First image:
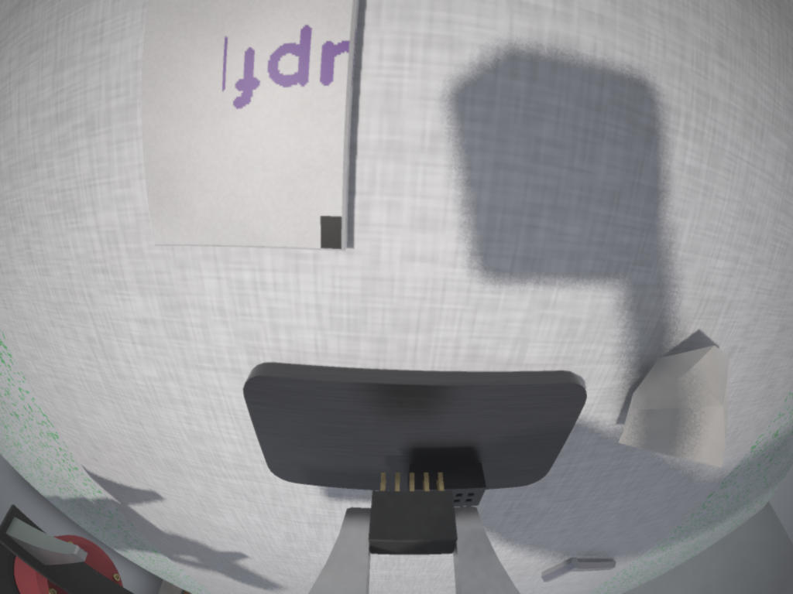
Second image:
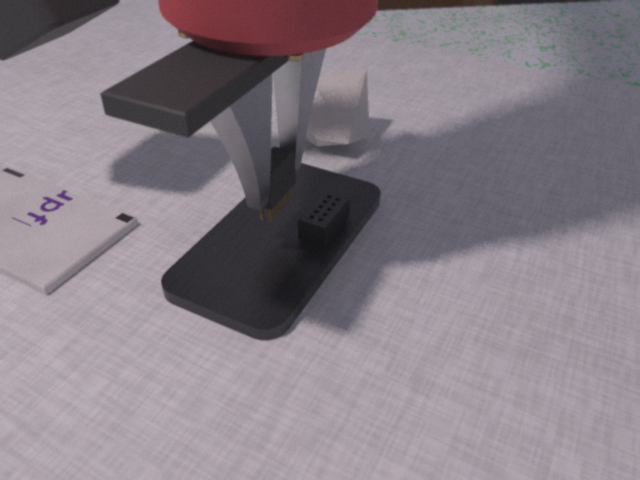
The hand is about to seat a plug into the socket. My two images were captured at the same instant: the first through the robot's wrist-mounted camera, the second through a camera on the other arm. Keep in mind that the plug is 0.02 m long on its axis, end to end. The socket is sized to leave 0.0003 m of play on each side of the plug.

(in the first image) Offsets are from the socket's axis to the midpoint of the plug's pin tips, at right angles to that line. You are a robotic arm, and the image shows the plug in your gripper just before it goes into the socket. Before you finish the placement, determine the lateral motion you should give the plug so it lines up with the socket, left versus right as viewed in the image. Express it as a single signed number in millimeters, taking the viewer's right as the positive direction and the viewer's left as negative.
+9 mm

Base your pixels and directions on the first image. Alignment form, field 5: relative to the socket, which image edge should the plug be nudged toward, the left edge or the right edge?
Right edge

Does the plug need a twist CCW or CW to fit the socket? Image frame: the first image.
It needs a 2° twist CW.

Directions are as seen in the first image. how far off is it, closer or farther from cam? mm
closer, 15 mm

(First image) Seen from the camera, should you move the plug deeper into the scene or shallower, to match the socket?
Deeper

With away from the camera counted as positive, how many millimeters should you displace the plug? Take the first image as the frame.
15 mm

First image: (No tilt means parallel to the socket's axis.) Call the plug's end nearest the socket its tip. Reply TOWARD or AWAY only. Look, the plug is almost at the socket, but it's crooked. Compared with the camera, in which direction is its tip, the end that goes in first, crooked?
AWAY

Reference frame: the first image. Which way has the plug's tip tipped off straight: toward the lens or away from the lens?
Away from the lens, by 3°.
